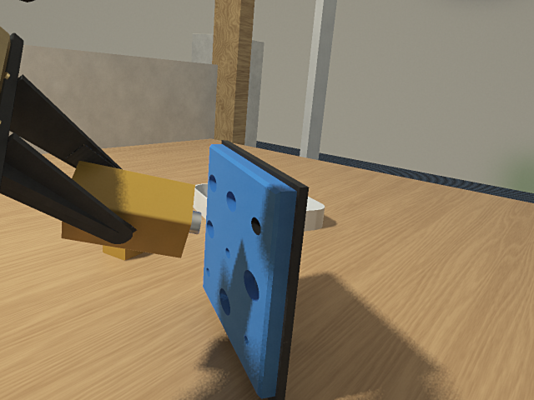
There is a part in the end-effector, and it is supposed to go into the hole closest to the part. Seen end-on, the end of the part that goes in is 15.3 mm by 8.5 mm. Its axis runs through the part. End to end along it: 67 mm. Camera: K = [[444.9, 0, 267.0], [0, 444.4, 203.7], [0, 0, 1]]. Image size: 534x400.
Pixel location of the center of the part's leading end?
[199, 223]

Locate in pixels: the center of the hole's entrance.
[255, 226]

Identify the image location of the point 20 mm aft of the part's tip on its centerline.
[163, 216]

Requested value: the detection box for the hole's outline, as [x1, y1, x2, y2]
[251, 217, 260, 235]

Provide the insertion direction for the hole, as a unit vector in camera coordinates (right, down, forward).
[0.93, -0.02, 0.37]

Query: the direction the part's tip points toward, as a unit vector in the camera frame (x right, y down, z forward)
[0.95, 0.20, 0.25]

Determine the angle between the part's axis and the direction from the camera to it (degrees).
83

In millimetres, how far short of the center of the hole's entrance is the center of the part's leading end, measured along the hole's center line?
28.9 mm

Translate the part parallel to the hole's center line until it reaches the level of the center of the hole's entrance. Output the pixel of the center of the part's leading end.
[249, 221]

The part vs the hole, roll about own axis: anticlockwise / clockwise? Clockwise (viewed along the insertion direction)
Clockwise

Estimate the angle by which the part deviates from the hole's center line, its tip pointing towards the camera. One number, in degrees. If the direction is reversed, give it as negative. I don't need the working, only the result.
6

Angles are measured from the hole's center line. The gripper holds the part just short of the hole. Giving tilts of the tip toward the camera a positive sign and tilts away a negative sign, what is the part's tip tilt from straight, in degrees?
+6°

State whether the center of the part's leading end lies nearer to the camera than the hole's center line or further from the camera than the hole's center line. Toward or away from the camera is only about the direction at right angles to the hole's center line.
Further

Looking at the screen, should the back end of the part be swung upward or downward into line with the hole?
downward
